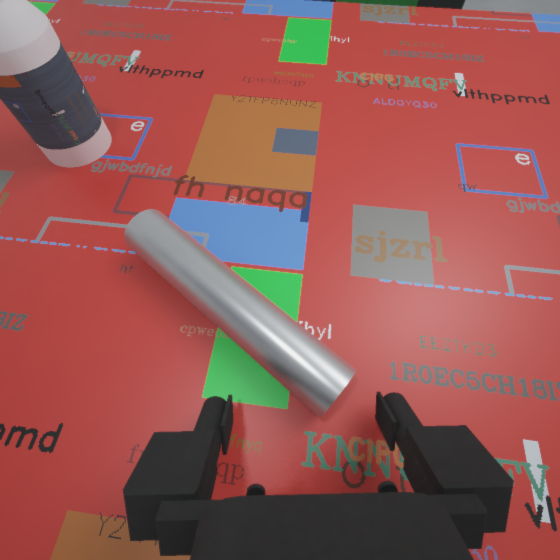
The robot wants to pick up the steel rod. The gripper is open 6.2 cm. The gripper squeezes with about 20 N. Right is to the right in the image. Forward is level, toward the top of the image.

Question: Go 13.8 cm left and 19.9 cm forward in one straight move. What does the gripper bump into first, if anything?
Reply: The steel rod
